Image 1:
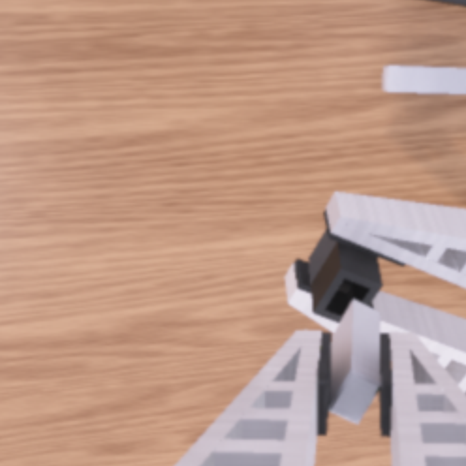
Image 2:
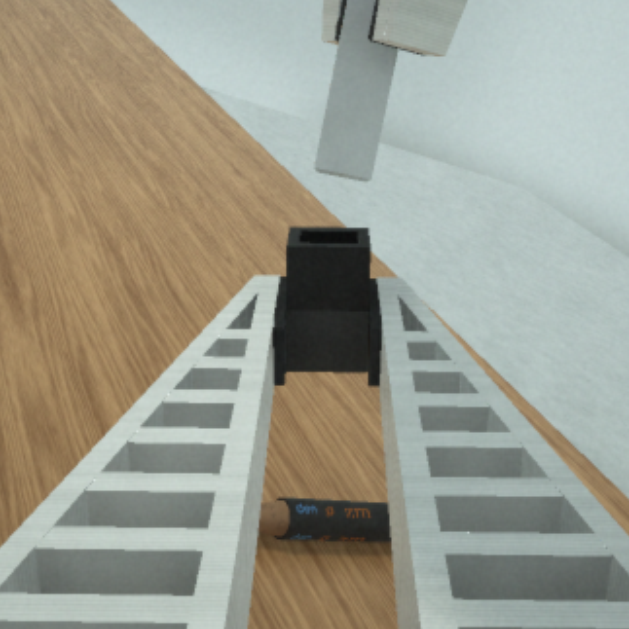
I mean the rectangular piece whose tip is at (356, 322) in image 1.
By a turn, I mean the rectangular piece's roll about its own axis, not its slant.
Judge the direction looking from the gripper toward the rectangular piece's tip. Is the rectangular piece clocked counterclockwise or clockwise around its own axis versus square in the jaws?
Clockwise

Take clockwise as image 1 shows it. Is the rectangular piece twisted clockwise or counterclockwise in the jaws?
Clockwise

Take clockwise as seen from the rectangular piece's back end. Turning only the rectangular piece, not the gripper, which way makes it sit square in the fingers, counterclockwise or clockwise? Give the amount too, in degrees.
Counterclockwise, 27°

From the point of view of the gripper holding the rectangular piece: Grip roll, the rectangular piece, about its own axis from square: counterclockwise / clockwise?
Clockwise
